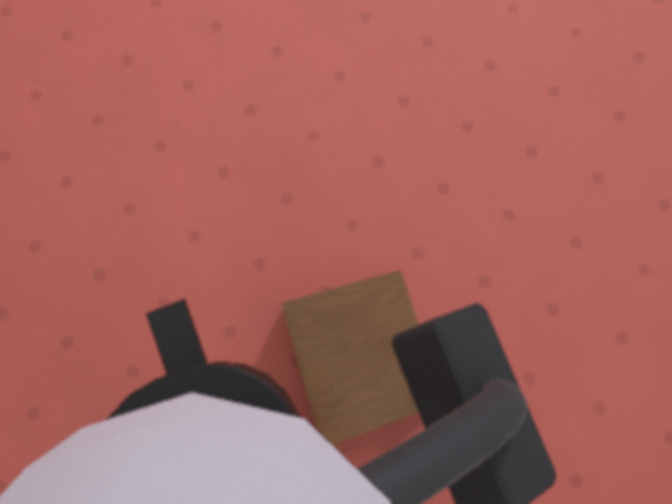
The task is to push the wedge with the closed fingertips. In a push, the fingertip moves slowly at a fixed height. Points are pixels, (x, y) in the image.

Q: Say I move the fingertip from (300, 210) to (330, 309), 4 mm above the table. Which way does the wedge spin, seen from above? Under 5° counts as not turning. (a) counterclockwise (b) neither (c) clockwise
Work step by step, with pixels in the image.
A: In the image, it goes mostly down.
The center of mass is at (346, 358).
The push's line passes through the center of mass.
Pushing down, through the center of mass, slides it with almost no turn.
Answer: b
